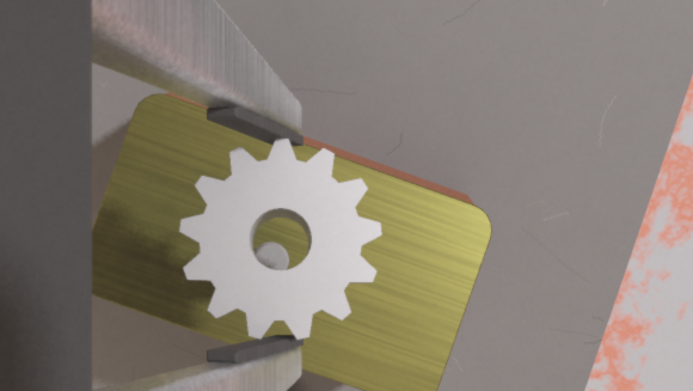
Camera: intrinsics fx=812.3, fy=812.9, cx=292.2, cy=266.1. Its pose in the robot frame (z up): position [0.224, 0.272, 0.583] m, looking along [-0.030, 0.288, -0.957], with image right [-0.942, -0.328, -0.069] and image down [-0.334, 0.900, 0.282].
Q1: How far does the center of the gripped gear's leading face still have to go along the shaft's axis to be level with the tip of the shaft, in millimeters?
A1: Unclear when looking along the axis: probably 18 to 40 mm. A side view would settle it.
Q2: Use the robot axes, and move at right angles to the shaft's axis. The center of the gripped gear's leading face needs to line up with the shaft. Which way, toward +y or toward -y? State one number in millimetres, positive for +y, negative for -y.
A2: 3.5
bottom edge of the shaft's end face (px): (270, 276)
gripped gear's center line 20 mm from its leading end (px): (280, 239)
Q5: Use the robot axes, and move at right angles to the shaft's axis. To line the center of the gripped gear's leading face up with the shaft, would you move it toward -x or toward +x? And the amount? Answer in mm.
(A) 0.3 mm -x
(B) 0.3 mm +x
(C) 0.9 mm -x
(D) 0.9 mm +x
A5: D
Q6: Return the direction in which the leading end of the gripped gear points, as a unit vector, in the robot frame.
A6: [-0.03, 0.32, -0.95]
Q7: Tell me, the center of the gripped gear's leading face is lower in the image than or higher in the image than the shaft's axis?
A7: higher
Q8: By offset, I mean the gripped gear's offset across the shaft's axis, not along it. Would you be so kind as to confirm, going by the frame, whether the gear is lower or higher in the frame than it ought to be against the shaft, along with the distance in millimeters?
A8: Higher, 3.1 mm
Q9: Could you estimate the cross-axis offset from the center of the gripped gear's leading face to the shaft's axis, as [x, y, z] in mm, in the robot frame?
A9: [0.9, 3.5, 1.1]
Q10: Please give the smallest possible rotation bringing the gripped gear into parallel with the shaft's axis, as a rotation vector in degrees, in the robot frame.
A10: [-1, -1, 0]
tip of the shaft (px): (270, 260)
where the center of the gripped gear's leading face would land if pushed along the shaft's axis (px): (278, 248)
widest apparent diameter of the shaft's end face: 32 px
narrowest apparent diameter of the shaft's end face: 31 px
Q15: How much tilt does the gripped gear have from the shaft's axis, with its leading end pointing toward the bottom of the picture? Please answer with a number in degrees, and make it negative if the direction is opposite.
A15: 2
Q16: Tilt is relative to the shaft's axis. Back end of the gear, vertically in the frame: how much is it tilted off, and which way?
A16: 2°, up
